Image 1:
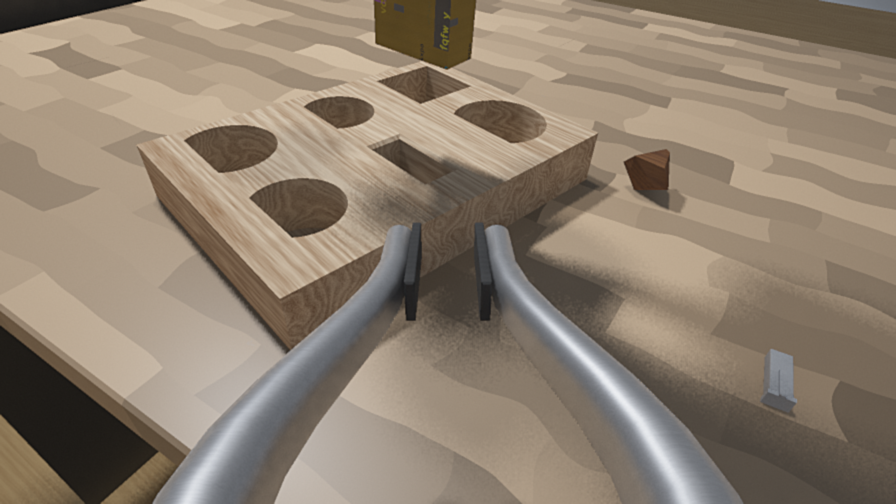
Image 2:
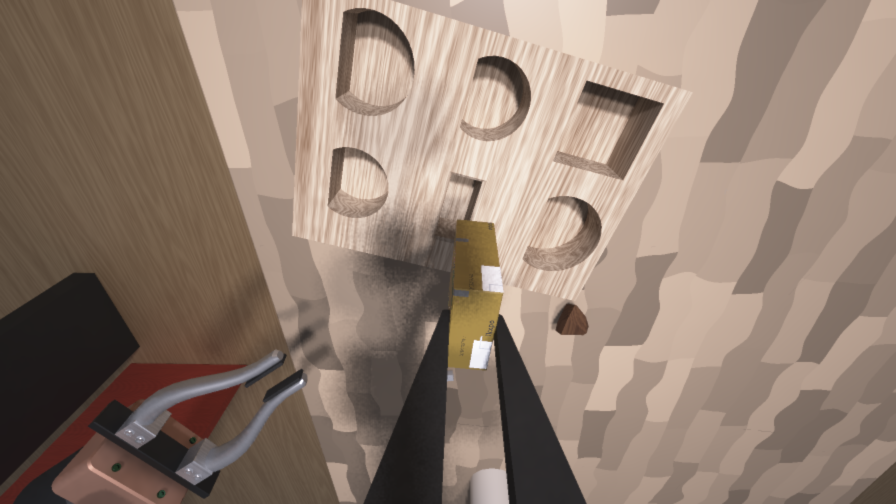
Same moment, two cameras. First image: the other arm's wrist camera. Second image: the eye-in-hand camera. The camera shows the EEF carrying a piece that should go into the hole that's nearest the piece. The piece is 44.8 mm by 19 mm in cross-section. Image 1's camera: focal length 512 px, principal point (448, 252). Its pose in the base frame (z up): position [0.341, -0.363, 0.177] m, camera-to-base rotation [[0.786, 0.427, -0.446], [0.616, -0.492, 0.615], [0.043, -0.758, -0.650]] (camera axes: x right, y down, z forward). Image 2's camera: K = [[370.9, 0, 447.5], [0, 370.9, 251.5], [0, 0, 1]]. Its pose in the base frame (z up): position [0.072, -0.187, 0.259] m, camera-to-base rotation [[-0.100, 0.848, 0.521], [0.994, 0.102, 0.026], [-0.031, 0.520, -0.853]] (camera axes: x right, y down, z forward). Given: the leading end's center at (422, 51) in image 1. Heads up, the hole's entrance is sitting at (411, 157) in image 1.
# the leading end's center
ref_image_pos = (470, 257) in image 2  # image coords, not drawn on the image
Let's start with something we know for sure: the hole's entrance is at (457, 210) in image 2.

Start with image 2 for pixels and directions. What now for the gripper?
Roll the piece 9° clockwise, as seen from its rear end. Shift the piece 7.2 mm to the left and 1.7 mm toward the viewer. Then push it straight in.
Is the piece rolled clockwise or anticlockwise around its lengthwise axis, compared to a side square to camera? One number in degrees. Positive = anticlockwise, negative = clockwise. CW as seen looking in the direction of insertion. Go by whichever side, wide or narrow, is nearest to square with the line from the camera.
-8
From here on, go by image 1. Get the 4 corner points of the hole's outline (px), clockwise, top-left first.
(371, 146), (399, 135), (454, 168), (425, 181)
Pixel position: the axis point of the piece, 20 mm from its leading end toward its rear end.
(423, 8)
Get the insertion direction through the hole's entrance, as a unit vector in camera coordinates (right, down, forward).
[-0.04, 0.76, 0.65]
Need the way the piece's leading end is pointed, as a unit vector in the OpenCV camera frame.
[-0.06, 0.74, 0.66]
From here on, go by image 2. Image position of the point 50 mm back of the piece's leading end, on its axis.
(471, 321)
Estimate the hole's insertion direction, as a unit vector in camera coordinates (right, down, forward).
[0.03, -0.52, 0.85]
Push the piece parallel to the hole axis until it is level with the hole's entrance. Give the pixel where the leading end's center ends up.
(468, 213)
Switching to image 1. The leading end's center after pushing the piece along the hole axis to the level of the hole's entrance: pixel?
(421, 152)
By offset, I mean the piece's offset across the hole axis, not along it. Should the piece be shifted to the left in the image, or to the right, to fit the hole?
It should be shifted to the left.
